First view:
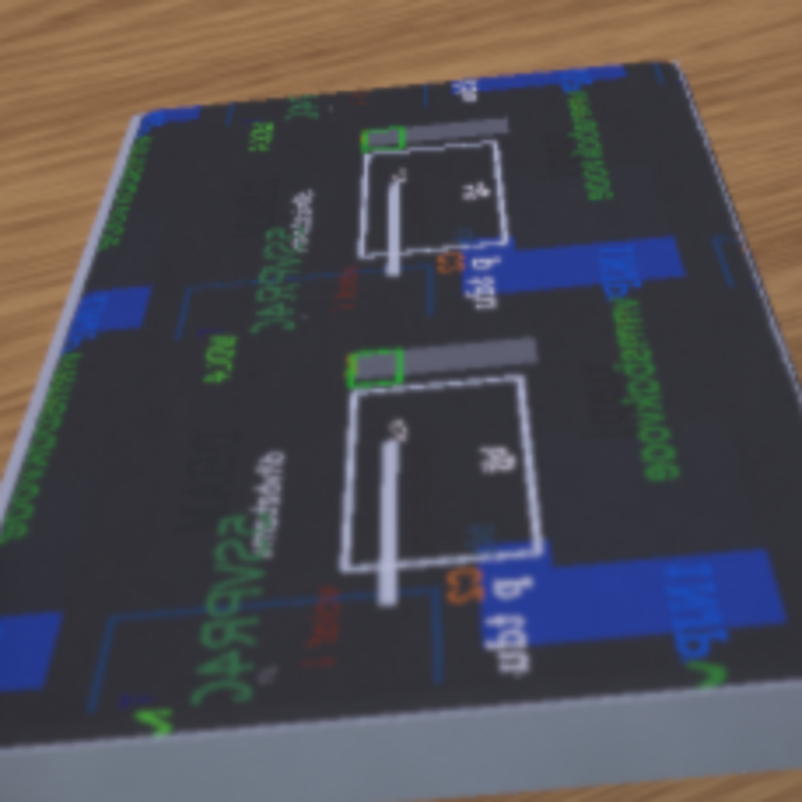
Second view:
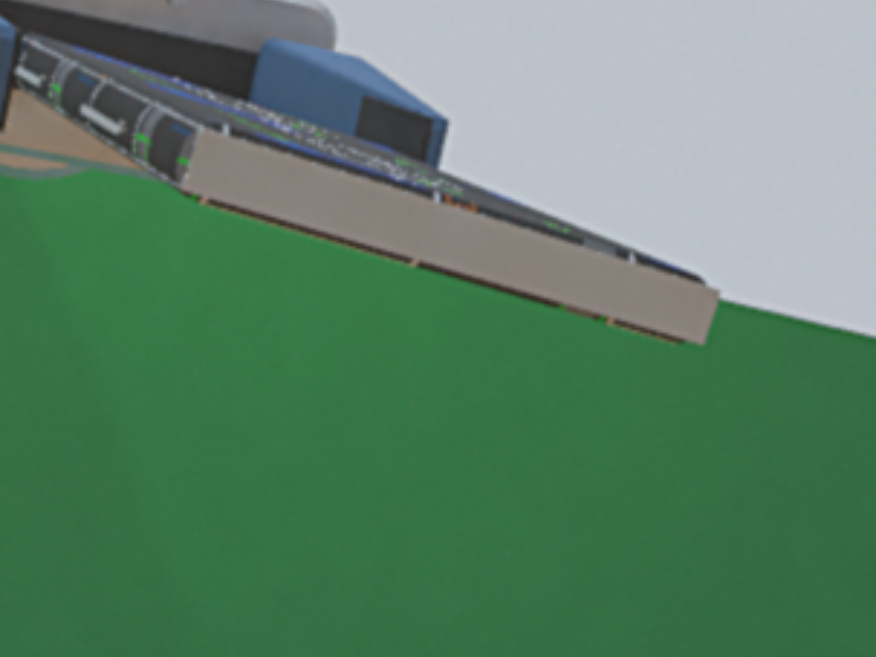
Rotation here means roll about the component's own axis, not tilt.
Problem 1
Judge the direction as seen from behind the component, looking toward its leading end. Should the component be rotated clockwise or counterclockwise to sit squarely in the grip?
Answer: Clockwise
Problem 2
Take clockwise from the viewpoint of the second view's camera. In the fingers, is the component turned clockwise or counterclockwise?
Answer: Clockwise
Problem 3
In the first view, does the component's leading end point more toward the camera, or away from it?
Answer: Away
